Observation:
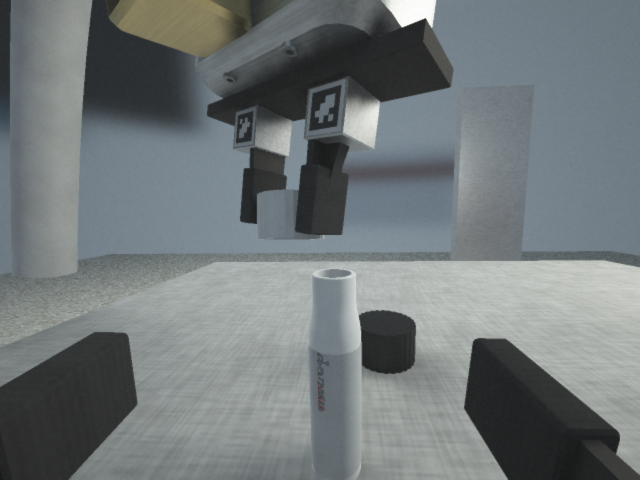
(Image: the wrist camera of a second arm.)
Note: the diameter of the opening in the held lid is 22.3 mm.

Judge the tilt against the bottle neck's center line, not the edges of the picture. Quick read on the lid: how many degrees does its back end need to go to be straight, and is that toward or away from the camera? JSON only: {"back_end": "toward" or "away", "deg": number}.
{"back_end": "toward", "deg": 7}
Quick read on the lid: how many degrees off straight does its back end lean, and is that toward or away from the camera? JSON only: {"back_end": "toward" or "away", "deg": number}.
{"back_end": "away", "deg": 7}
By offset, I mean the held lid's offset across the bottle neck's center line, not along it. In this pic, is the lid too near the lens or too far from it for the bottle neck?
Too near
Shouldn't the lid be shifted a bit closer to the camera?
No
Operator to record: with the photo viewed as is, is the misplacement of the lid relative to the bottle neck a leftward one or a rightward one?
Leftward
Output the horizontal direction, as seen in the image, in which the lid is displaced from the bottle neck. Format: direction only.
left
